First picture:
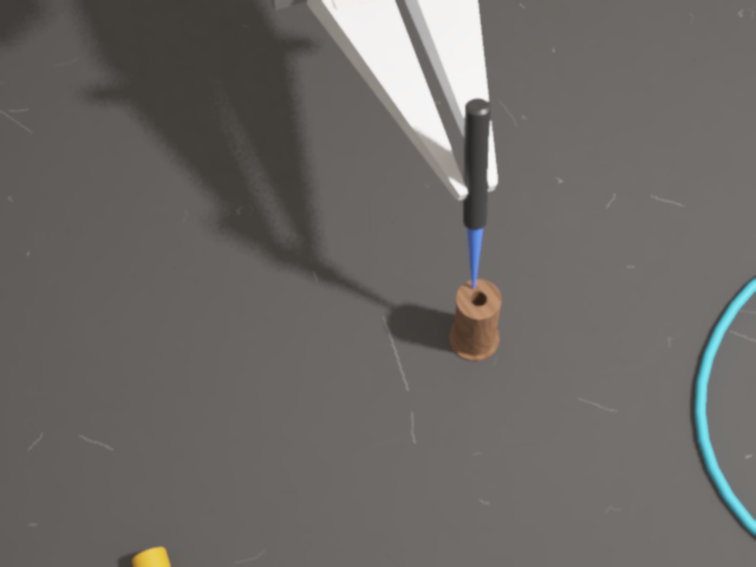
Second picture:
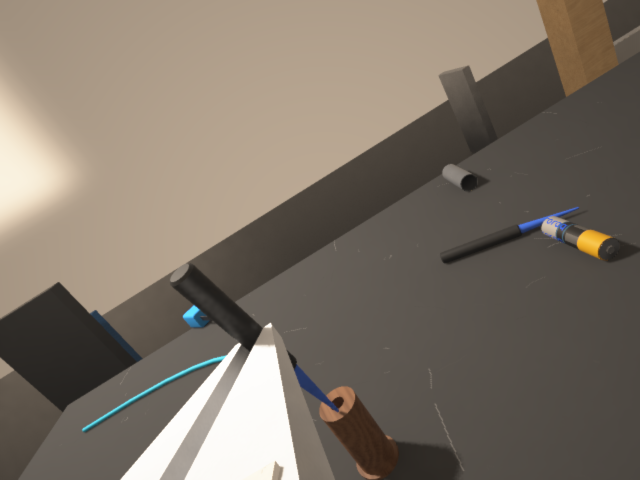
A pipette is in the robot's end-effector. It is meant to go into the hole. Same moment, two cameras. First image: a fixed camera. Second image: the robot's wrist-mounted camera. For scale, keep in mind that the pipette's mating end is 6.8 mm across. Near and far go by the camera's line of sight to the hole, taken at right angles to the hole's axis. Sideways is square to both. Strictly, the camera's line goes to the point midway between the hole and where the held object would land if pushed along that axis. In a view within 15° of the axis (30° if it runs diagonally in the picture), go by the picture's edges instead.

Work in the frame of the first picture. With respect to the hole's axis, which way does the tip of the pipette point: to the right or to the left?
Right

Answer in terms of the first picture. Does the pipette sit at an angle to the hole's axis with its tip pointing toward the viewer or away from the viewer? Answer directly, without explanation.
Toward

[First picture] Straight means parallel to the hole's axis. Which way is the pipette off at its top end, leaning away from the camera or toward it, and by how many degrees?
Away from the camera, 13°

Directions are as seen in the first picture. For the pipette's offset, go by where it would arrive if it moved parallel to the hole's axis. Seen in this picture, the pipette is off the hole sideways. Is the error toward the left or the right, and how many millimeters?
Toward the left, 3 mm

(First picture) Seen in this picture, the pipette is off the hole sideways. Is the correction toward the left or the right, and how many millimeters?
Toward the right, 3 mm

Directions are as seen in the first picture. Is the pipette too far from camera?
Yes

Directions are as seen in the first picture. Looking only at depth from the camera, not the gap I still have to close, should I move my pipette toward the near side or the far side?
Toward the near side.
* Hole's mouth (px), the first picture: (478, 298)
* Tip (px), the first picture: (473, 287)
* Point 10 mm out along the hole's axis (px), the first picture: (480, 288)
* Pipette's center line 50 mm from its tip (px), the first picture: (475, 206)
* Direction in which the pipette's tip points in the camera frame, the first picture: [0.06, 0.64, 0.76]
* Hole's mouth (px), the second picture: (336, 403)
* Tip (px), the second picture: (337, 410)
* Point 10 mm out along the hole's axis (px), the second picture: (326, 389)
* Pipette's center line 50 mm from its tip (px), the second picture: (274, 355)
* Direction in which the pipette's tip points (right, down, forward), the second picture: [0.51, 0.67, 0.54]
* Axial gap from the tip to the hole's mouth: 1 mm
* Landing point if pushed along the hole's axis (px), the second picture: (338, 412)
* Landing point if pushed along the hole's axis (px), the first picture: (473, 288)
